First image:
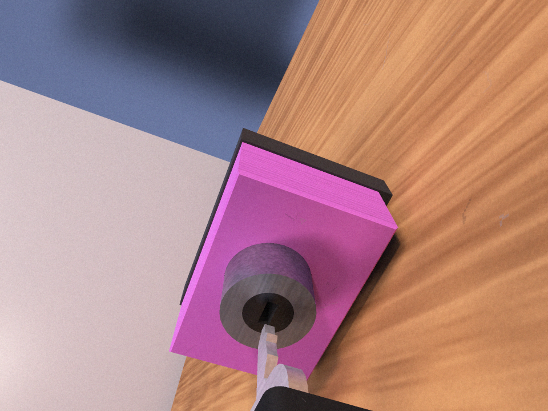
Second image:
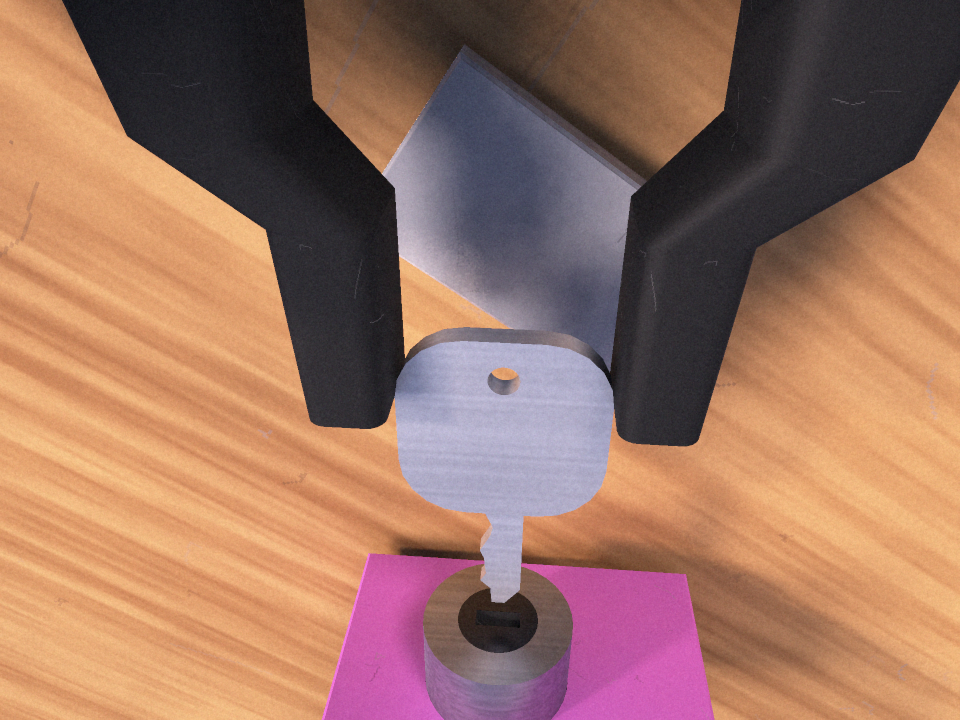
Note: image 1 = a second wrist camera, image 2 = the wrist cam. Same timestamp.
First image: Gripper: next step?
It's lined up and straight, so push it straight in.
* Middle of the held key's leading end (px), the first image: (268, 328)
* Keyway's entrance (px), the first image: (268, 313)
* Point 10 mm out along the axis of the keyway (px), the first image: (268, 344)
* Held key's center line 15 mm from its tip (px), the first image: (267, 381)
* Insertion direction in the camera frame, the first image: [-0.01, -0.45, 0.90]
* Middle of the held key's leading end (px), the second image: (498, 596)
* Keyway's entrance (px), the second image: (497, 618)
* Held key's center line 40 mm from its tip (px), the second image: (504, 373)
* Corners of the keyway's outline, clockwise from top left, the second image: (476, 610), (520, 613), (519, 628), (475, 624)
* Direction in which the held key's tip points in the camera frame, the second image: [-0.01, 0.85, 0.53]
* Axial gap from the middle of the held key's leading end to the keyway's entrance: 5.1 mm
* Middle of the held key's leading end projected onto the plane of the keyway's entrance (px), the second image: (497, 618)
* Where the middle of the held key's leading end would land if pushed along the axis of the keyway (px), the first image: (268, 313)
